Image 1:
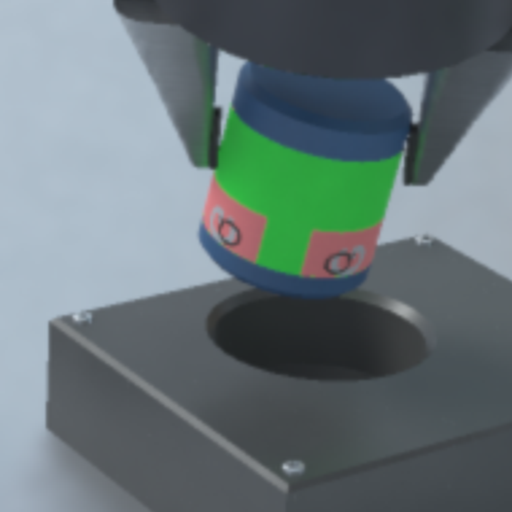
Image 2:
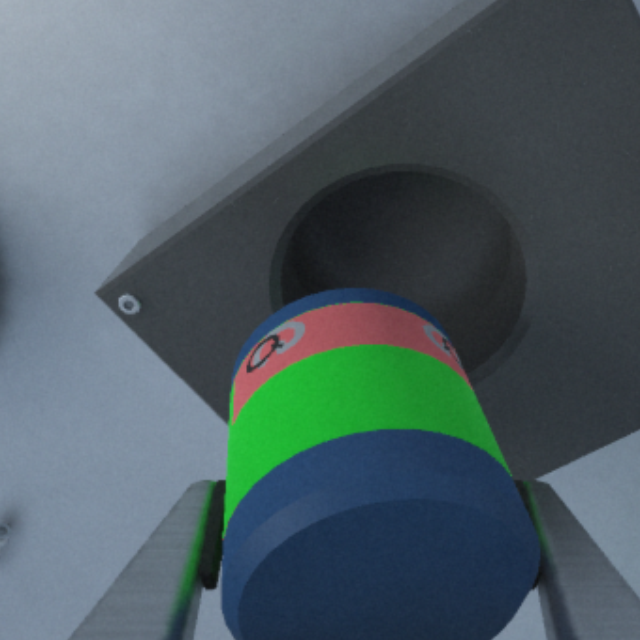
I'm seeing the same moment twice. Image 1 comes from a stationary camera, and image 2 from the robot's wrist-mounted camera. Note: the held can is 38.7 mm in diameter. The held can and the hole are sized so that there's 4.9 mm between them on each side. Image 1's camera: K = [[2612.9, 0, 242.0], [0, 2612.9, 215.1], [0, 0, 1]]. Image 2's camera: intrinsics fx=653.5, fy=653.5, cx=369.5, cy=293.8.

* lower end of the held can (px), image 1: (281, 259)
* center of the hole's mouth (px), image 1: (320, 330)
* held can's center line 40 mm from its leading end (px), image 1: (325, 97)
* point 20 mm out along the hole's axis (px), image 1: (327, 249)
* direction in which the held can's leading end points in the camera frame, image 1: [-0.23, 0.88, 0.42]
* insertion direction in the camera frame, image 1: [-0.06, 0.92, 0.38]
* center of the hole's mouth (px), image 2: (403, 295)
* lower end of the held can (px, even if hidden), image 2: (345, 378)
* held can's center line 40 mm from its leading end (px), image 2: (383, 580)
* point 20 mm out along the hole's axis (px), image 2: (405, 350)
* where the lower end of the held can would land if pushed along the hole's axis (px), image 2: (350, 322)
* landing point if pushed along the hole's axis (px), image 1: (275, 339)
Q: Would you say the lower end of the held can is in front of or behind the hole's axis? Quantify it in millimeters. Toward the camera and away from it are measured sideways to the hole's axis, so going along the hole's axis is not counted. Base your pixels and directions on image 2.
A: behind, 6.6 mm
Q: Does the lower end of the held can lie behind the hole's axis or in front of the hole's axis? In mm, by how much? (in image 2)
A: behind, 6.6 mm
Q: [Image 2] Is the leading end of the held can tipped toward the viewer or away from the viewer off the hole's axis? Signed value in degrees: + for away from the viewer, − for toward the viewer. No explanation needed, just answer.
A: -3
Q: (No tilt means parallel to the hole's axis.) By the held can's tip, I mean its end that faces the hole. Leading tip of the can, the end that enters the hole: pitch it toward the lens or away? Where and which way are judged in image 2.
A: Away
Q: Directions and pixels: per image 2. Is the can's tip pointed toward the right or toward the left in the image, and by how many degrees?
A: Toward the left, 10°
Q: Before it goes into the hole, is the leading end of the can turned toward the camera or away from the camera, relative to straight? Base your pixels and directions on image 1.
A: away
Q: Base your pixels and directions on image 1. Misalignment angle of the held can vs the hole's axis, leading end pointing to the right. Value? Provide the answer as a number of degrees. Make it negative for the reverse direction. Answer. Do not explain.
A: -10
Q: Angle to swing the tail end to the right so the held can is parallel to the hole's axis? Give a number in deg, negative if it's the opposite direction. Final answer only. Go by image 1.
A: -10
